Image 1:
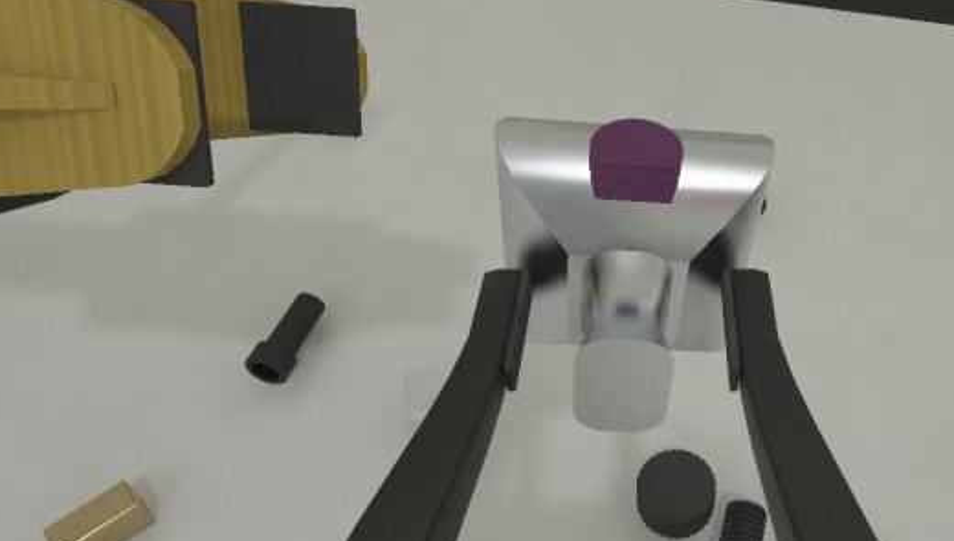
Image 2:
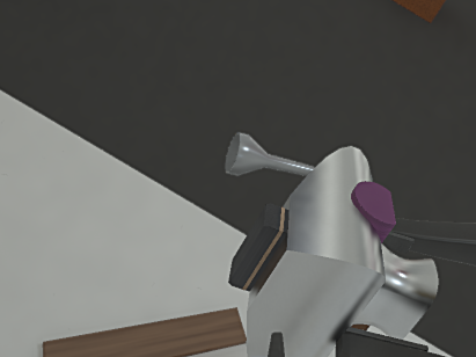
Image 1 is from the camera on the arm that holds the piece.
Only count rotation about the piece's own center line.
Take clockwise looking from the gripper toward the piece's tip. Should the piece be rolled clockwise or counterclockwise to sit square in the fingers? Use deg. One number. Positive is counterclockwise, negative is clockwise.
5
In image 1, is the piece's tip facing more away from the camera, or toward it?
away
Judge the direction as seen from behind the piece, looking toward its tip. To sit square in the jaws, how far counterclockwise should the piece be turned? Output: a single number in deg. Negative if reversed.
5
